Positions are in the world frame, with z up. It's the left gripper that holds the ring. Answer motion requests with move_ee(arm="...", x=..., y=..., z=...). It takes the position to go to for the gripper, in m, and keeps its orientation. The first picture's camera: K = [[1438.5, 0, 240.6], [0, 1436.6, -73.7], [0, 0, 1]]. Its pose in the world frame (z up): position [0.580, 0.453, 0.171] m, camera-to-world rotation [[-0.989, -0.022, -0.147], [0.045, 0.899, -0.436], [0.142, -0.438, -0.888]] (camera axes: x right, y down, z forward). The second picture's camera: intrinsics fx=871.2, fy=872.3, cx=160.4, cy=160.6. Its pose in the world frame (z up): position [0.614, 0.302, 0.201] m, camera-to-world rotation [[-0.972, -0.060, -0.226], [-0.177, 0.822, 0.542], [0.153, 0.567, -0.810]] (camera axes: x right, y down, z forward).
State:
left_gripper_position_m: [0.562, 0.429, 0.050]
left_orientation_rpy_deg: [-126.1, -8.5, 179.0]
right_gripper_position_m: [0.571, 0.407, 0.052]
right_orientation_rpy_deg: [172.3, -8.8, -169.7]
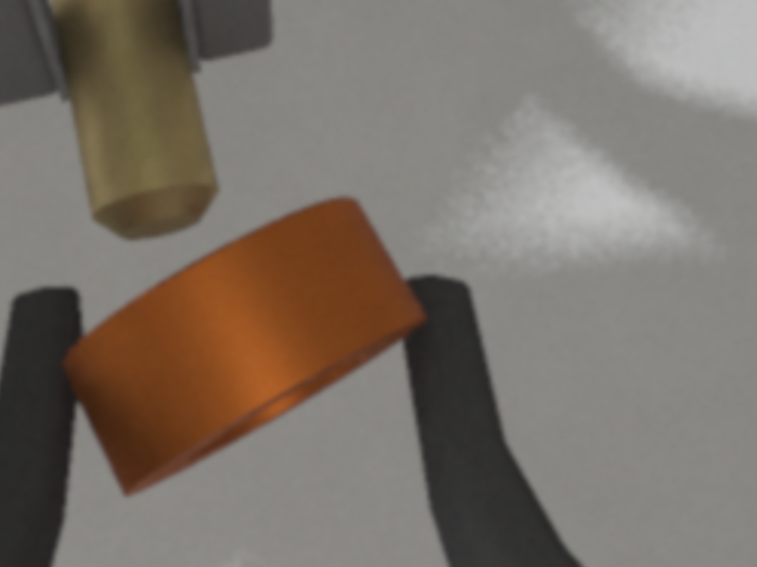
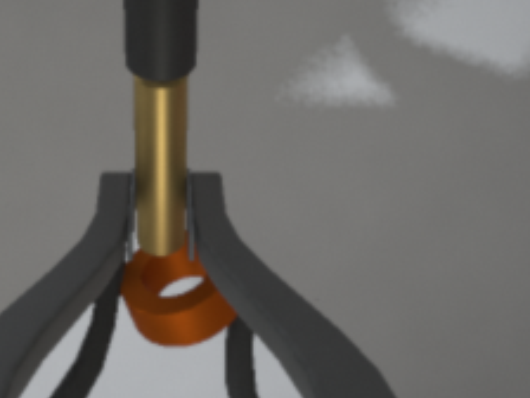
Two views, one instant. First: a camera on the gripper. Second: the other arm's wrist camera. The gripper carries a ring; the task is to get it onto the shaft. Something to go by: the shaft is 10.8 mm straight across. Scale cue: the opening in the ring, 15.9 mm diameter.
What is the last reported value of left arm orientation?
[-126.1, -8.5, 179.0]
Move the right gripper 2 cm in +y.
move_ee(arm="right", x=0.571, y=0.427, z=0.052)
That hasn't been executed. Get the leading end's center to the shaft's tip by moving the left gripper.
move_ee(arm="left", x=0.566, y=0.424, z=0.048)
